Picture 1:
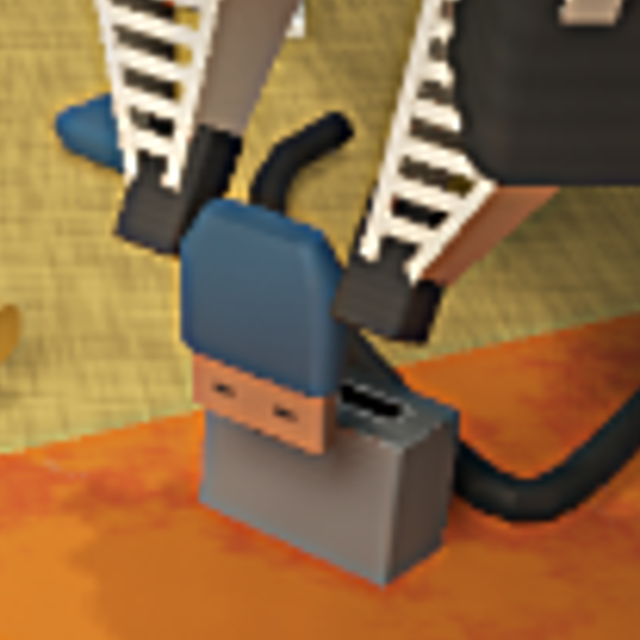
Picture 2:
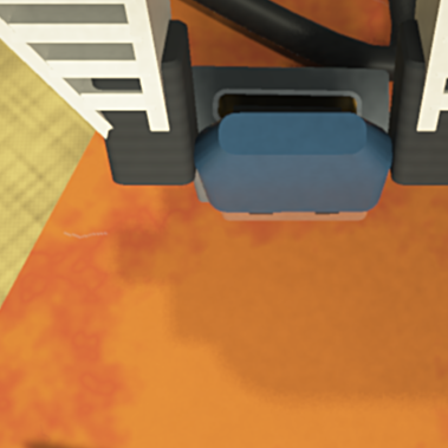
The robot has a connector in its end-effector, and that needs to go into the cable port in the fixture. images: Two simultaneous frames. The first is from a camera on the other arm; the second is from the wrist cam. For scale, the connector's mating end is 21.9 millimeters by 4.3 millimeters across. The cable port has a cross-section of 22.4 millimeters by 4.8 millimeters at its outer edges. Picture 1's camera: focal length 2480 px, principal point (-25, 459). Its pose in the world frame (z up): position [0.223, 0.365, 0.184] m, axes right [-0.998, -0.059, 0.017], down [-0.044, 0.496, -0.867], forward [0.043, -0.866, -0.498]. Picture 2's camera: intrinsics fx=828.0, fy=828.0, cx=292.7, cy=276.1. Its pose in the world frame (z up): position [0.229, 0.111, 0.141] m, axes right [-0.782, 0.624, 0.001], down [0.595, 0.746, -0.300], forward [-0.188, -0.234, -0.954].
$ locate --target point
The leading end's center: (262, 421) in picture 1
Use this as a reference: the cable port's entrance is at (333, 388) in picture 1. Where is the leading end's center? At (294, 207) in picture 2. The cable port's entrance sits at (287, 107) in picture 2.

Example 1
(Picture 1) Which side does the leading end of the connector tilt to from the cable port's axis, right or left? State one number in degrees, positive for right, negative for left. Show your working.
Leading end at (262, 421)
30 mm back along its center line: (264, 223)
If it were straight, that would be at (280, 215)
The difference has a component of 15.2 px left
At about 7.94 px/mm, that's 15.2 / 7.94 = 1.9 mm
Its top leans asin(1.9 / 30) = 4° that way, so its leading end points right
=> 4
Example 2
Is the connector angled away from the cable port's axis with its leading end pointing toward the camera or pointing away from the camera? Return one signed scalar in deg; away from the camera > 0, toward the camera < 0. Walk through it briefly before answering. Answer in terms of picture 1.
Leading end at (262, 421)
30 mm back along its center line: (264, 223)
If it were straight, that would be at (280, 215)
The difference has a component of 8.2 px toward the camera
At about 3.24 px/mm, that's 8.2 / 3.24 = 2.5 mm
Its top leans asin(2.5 / 30) = 5° that way, so its leading end points away from the camera
=> 5
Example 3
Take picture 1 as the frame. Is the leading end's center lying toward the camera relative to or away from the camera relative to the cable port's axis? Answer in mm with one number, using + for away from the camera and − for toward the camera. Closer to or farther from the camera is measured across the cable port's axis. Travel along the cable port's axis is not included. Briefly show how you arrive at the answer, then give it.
Picture 1: leading end at (262, 421), cable port at (333, 388)
Picture 2: leading end at (294, 207), cable port at (287, 107)
Let g be the gap along the axis, d the offset away from picture 1's camera, and s the offset to the right in picture 1
s ≈ -9.0 mm
In picture 1 it looks -5.3 mm out along the axis: 0.88 g + 0.47 d + 0.01 s = -5.3
In picture 2 it looks 0.9 mm across the axis (right is positive): -0.53 d + 0.85 s = 0.9
Solving: g = 2.7 mm, d = -16.1 mm
=> -16.1
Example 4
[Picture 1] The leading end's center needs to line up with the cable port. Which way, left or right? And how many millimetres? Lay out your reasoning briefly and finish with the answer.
Leading end at (262, 421), cable port at (333, 388)
Gap along the axis ≈ 2.4 mm
Pushed straight in, it lands at (261, 437)
Its miss has a component of 66.9 px left
Scale that way ≈ 7.41 px/mm
Offset = 66.9 / 7.41 = 9.0 mm
=> Right, 9.0 mm
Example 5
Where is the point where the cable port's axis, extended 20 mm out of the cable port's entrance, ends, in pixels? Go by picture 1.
(346, 257)
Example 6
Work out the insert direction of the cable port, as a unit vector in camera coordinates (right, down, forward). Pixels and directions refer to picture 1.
[-0.02, 0.87, 0.50]
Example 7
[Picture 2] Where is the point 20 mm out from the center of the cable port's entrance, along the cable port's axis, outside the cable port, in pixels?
(286, 36)
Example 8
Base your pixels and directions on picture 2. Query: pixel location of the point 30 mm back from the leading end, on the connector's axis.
(292, 134)
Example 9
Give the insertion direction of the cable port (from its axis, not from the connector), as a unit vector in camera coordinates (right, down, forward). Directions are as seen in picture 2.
[0.00, 0.30, 0.95]
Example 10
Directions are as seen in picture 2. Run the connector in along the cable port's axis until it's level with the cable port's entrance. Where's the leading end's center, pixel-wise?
(294, 213)
